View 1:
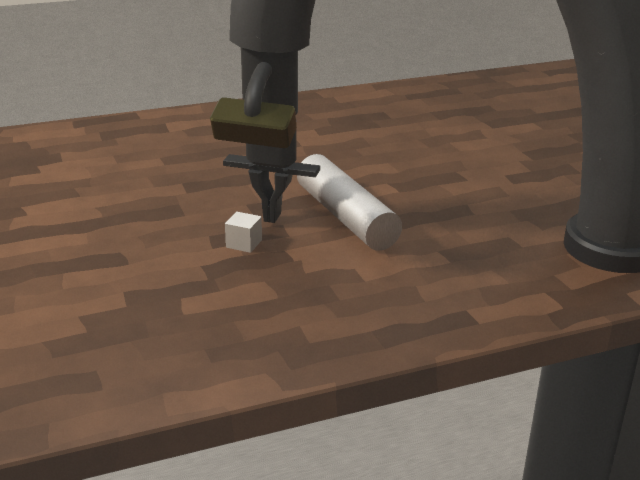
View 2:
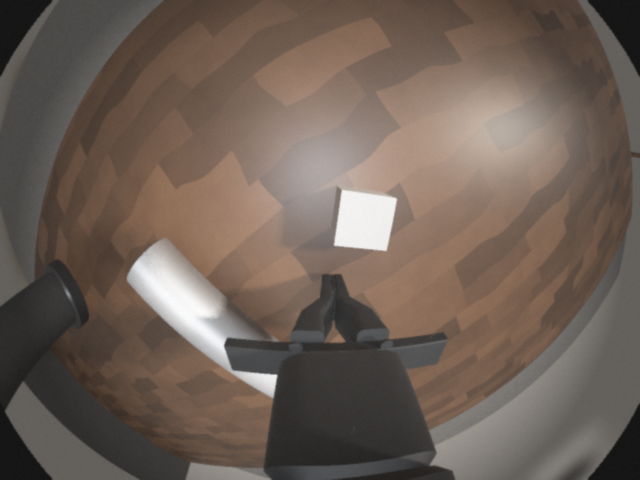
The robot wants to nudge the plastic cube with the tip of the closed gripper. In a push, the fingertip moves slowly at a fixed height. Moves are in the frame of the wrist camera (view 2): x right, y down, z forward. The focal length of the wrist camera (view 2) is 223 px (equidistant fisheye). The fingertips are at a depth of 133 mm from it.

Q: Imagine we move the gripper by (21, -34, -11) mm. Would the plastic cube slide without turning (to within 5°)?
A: No.

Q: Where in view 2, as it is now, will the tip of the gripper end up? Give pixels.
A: (370, 232)

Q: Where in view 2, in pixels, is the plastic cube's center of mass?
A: (360, 215)

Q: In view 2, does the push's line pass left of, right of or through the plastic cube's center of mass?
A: Right of it
